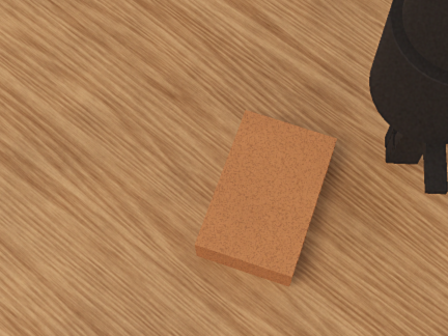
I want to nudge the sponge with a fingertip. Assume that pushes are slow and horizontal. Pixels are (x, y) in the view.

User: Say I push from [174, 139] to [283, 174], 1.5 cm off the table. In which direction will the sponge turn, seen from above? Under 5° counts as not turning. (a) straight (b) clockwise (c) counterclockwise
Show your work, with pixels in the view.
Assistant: In the view, it goes mostly right.
The center of mass is at [267, 197].
The push's line passes above the center of mass.
Pushing right, above the center of mass, turns it clockwise.
Answer: b
